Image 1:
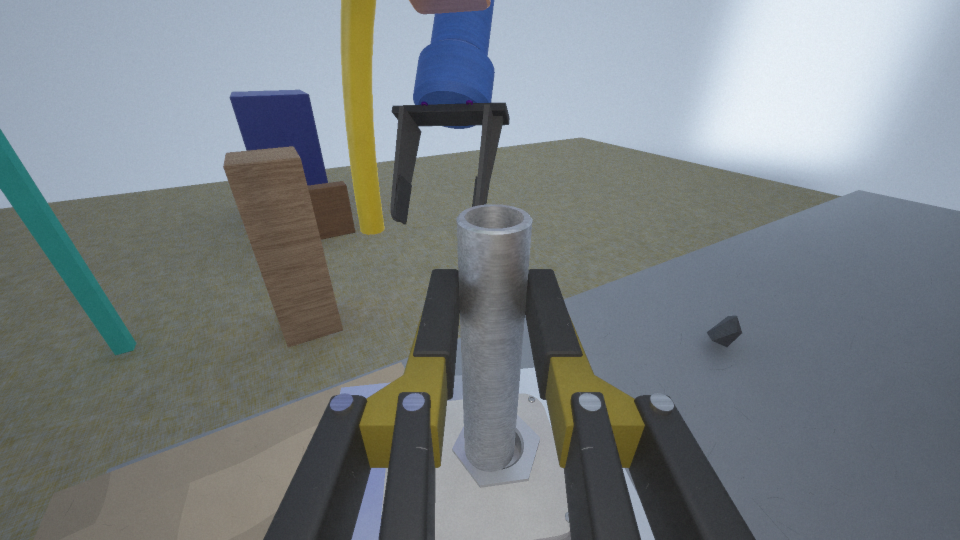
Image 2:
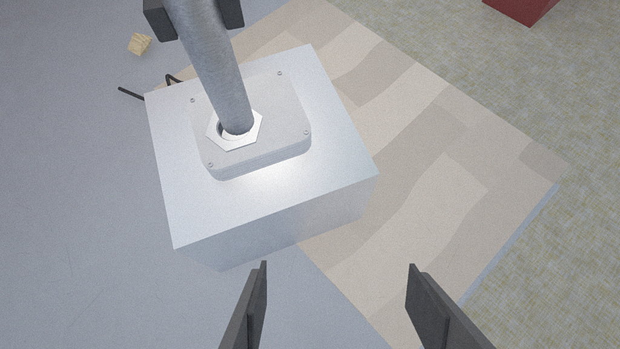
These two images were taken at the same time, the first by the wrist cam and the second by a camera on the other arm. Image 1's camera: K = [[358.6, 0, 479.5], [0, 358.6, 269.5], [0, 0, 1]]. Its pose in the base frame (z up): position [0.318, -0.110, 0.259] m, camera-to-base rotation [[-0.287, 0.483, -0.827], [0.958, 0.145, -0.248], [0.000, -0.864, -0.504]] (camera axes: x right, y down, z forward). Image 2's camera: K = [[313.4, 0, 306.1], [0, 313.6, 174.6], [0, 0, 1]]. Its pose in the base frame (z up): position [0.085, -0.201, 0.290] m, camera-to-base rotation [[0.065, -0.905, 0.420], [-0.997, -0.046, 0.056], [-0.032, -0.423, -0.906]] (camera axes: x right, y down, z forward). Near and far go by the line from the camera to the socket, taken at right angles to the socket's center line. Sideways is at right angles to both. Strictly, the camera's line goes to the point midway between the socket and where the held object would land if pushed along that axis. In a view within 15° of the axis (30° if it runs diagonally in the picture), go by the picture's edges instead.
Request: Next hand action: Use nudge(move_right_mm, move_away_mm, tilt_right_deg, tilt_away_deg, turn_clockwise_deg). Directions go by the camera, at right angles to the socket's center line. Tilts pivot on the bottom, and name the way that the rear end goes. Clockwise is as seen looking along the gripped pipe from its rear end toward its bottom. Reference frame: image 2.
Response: nudge(-4.1, -1.6, 0, 0, 0)
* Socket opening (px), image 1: (496, 443)
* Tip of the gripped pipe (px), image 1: (489, 447)
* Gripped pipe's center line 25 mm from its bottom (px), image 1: (490, 412)
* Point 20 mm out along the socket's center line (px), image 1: (497, 416)
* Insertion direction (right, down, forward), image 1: [0.00, 0.86, 0.50]
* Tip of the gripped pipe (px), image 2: (238, 121)
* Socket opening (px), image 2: (233, 125)
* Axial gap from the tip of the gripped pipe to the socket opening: 0.1 mm
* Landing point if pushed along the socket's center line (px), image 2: (238, 121)
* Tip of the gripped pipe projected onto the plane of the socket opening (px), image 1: (489, 447)
